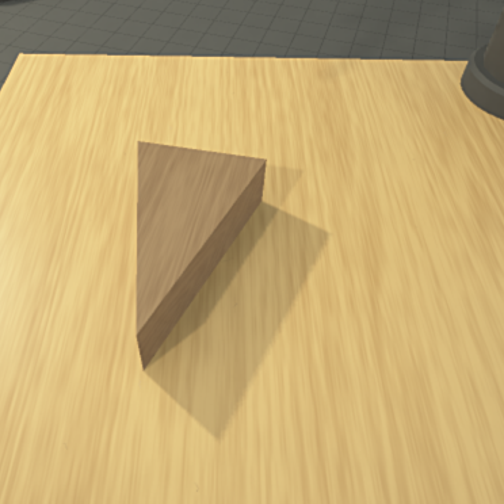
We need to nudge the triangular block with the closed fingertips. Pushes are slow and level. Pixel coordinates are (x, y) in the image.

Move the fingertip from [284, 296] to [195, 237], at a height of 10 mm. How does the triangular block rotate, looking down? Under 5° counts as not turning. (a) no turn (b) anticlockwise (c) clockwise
a
